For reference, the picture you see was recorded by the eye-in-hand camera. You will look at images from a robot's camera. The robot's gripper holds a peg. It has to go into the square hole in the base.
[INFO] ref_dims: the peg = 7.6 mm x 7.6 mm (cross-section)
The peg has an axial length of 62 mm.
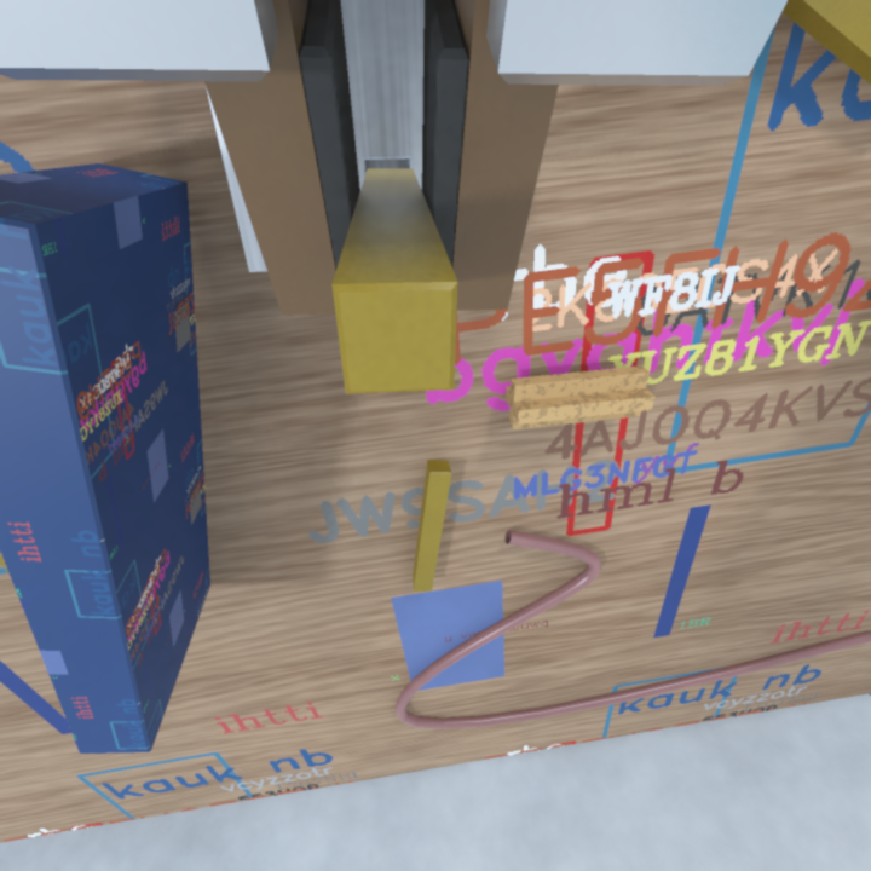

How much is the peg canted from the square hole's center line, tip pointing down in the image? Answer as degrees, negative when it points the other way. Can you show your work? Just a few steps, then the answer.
Tip at [391, 193]
50 mm back along its center line: [395, 285]
If it were straight, that would be at [410, 261]
The difference has a component of 24.0 px down in the image
At about 12.18 px/mm, that's 24.0 / 12.18 = 2.0 mm
Its rear end leans asin(2.0 / 50) = 2° that way, so its tip points up in the image
Final answer: -2

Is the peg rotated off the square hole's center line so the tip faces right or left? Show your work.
Tip at [391, 193]
50 mm back along its center line: [395, 285]
If it were straight, that would be at [410, 261]
The difference has a component of 15.8 px left
At about 11.85 px/mm, that's 15.8 / 11.85 = 1.3 mm
Its rear end leans asin(1.3 / 50) = 1° that way, so its tip points right
Final answer: right
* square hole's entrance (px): [388, 184]
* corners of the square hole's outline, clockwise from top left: [364, 160], [409, 158], [411, 208], [369, 209]
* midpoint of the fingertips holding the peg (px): [394, 271]
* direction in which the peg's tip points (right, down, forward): [-0.08, -0.58, 0.81]

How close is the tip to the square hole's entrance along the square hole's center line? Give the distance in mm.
Can't tell exactly from nearly end-on: about 12 to 23 mm. A look from the side would settle it.
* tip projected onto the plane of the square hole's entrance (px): [389, 185]
